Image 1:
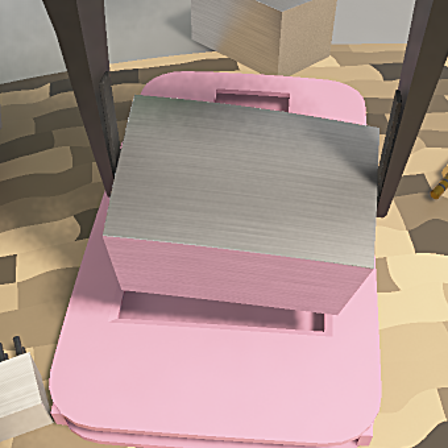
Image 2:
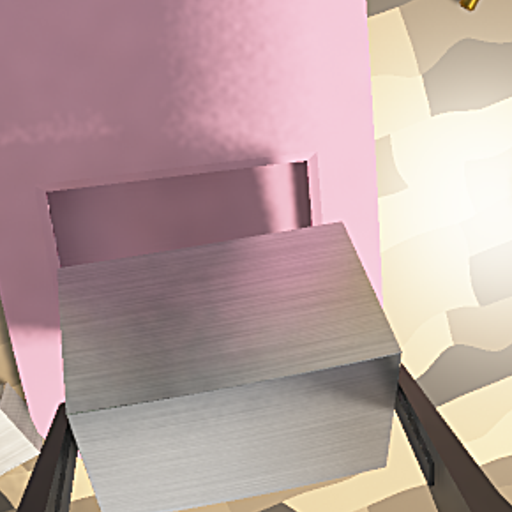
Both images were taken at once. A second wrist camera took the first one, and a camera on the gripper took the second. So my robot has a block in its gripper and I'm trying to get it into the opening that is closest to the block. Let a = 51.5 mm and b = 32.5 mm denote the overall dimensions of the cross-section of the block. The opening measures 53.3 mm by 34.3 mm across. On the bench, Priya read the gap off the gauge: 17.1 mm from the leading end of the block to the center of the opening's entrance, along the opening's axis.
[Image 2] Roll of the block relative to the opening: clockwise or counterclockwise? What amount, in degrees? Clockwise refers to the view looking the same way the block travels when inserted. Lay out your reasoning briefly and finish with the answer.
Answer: Across its leading end, its midline runs from (74, 330) to (339, 284)
Matched to the opening, that would run from (74, 331) to (339, 284)
So it's rolled about 1° clockwise
=> Clockwise, 1 degree
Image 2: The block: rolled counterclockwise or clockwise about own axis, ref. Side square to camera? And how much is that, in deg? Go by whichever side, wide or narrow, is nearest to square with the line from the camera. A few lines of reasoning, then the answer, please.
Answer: Across its leading end, its midline runs from (74, 330) to (339, 284)
Square to the camera, that would run from (76, 338) to (339, 276)
So it's rolled about 5° clockwise
=> Clockwise, 5 degrees
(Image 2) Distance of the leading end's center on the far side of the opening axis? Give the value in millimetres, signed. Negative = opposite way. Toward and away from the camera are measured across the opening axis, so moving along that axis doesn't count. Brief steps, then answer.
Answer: Image 2: leading end at (208, 308), opening at (186, 256)
Image 1: leading end at (237, 238), opening at (226, 270)
Let g be the gap along the axis, d the offset away from image 2's camera, and s the offset to the right in image 2
s ≈ 3.7 mm
In image 2 it looks 10.0 mm out along the axis: 0.39 g + 0.92 d - 0.03 s = 10.0
In image 1 it looks 7.7 mm out along the axis: 0.65 g - 0.75 d - 0.14 s = 7.7
Solving: g = 17.0 mm, d = 3.8 mm
=> 3.8
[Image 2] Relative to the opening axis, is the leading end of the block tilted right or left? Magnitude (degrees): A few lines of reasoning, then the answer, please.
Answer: Leading end at (208, 308)
30 mm back along its center line: (240, 435)
If it were straight, that would be at (216, 392)
The difference has a component of 21.9 px right
At about 6.23 px/mm, that's 21.9 / 6.23 = 3.5 mm
Its rear end leans asin(3.5 / 30) = 7° that way, so its leading end points left
=> Left, 7 degrees
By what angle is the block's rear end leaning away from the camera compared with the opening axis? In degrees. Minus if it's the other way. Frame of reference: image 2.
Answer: 19
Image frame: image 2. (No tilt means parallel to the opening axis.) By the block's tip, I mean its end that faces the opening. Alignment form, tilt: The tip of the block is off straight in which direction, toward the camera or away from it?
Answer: The tip is off straight by 19° toward the camera.
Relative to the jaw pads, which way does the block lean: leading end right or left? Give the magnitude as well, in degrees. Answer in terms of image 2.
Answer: Left, 6 degrees
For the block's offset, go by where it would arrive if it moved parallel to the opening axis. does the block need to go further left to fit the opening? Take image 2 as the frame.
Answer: yes
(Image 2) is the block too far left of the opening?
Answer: no
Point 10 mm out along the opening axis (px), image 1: (225, 245)
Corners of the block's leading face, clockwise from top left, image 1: (144, 169), (345, 195), (337, 315), (121, 290)
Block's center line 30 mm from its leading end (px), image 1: (247, 180)
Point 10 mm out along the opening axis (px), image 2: (187, 276)
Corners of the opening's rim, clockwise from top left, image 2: (45, 193), (307, 161), (320, 313), (74, 343)
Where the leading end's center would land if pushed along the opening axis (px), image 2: (205, 272)
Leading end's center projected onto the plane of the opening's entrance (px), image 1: (237, 283)
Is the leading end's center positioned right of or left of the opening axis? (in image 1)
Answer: Right
